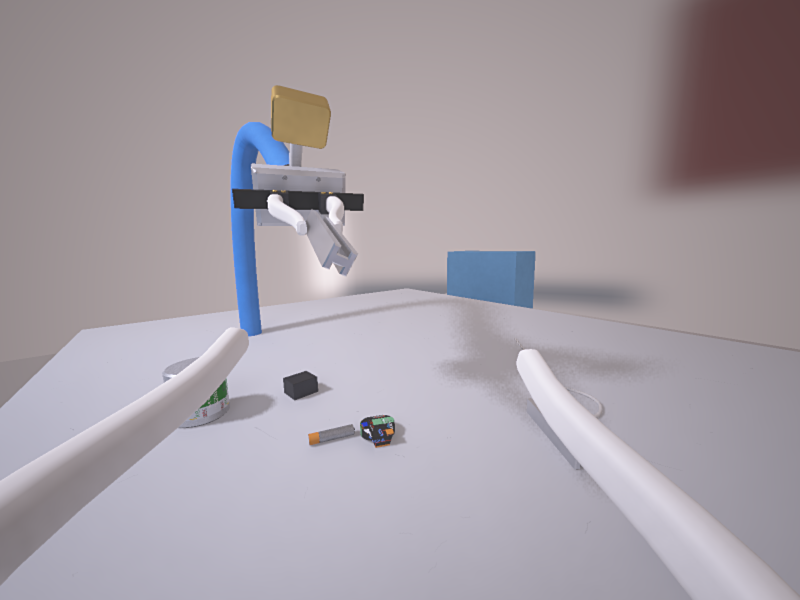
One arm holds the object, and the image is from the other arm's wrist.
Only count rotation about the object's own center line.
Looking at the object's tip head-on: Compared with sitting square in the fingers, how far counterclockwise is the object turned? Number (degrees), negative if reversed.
-26
